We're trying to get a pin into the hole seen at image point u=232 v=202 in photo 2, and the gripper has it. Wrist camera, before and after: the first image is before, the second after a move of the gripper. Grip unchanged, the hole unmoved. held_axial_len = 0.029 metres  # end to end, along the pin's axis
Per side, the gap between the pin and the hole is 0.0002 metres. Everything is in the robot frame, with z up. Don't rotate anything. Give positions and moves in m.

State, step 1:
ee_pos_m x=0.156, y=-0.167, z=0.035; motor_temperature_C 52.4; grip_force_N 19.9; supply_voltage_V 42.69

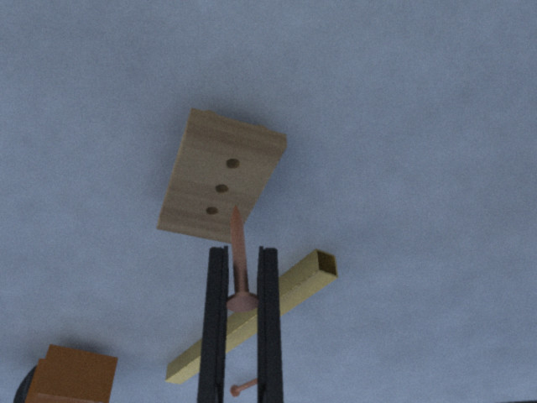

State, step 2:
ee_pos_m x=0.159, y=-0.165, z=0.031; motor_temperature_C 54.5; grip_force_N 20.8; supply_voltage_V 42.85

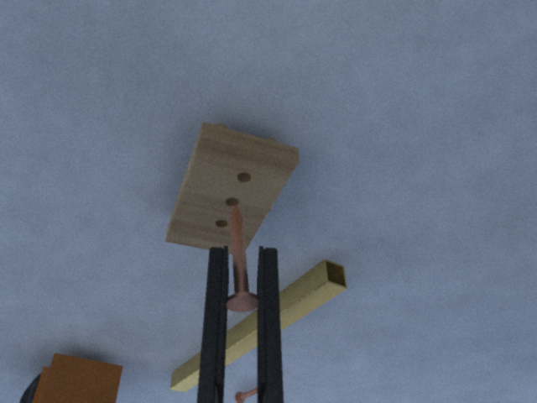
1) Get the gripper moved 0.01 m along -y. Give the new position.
x=0.159, y=-0.175, z=0.031
